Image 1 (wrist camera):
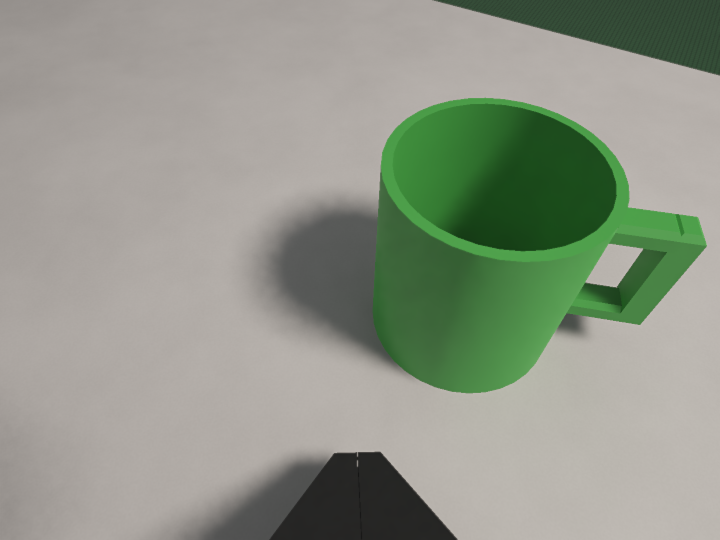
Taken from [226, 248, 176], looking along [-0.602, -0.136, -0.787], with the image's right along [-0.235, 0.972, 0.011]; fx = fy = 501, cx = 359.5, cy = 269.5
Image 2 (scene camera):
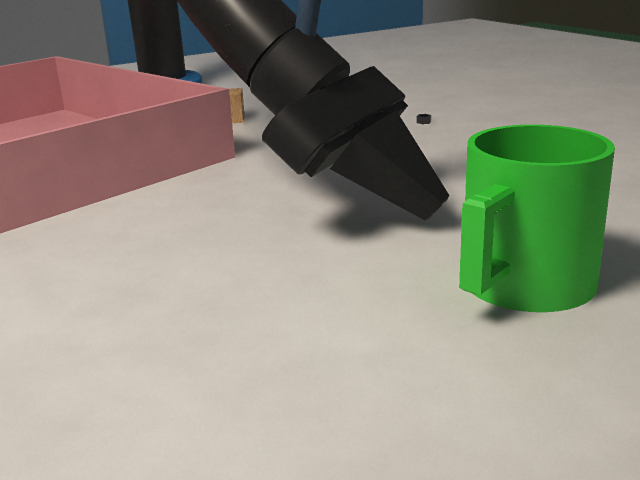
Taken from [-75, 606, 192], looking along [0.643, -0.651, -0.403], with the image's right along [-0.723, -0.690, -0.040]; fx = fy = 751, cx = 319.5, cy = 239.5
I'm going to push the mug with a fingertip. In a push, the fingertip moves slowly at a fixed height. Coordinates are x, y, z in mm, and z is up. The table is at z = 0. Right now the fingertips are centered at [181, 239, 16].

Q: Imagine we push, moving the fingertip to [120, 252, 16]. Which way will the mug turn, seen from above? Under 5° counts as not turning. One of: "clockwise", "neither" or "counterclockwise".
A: clockwise
